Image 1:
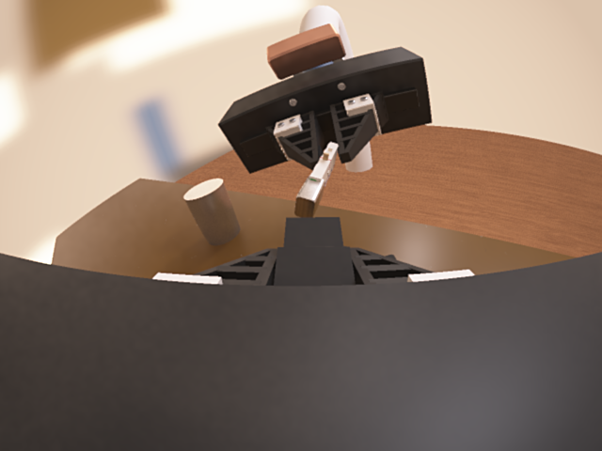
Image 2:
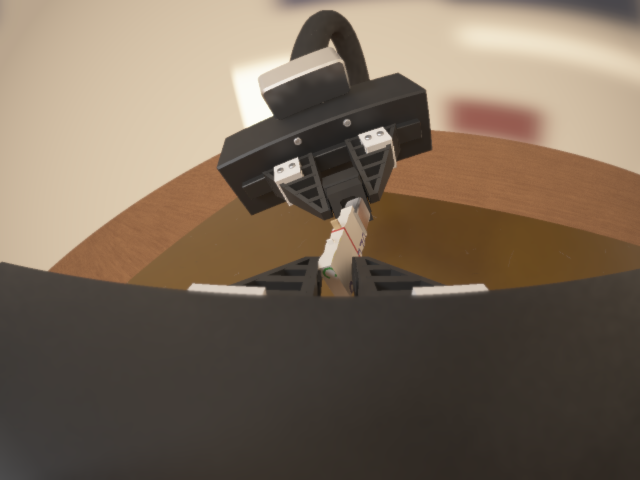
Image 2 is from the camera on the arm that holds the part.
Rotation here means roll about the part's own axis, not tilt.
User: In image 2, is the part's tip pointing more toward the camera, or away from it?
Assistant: Away

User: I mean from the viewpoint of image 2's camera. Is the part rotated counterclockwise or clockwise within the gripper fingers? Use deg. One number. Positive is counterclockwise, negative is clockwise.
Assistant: 28.3

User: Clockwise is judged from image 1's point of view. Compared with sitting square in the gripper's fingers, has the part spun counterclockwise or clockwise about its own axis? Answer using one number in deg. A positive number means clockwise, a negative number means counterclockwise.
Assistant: 28.3
